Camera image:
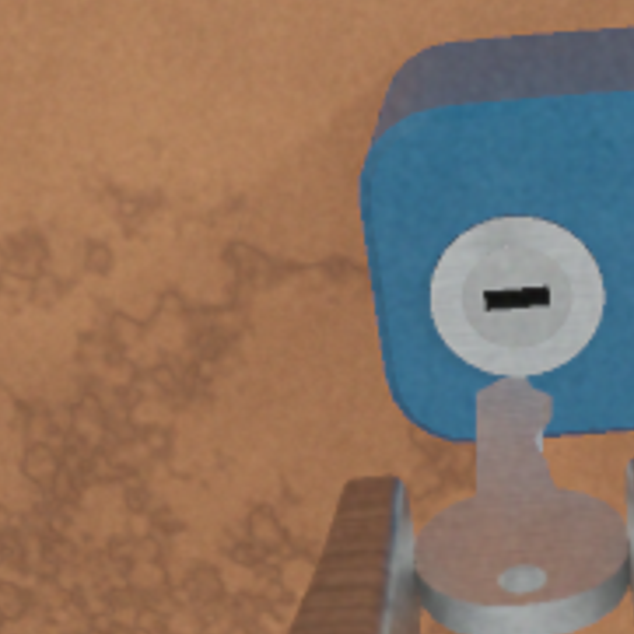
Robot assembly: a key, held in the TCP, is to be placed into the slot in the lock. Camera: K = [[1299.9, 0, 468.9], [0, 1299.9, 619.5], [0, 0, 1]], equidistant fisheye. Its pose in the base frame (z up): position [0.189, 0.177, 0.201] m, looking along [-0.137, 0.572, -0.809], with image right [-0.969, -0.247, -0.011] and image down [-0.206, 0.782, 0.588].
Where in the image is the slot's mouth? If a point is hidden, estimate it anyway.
(517, 298)
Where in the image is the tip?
(514, 387)
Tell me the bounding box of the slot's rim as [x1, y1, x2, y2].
[483, 285, 550, 311]
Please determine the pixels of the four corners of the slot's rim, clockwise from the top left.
(483, 291), (548, 285), (550, 305), (485, 311)
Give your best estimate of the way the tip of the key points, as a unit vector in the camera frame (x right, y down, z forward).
[0.01, -0.59, 0.81]
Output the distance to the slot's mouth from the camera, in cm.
16.6 cm
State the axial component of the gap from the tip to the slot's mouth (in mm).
25.1 mm
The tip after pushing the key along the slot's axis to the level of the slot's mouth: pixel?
(510, 301)
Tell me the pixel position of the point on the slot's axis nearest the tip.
(521, 383)
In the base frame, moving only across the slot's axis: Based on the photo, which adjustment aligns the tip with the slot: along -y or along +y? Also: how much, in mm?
-y, 0.7 mm
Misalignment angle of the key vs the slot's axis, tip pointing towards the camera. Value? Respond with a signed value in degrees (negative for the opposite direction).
0
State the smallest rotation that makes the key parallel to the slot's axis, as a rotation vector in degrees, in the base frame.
[0, 0, 0]
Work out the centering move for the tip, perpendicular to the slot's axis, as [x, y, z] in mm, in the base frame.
[-0.6, -0.7, 0.0]
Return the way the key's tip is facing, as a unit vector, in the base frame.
[0.00, 0.00, -1.00]
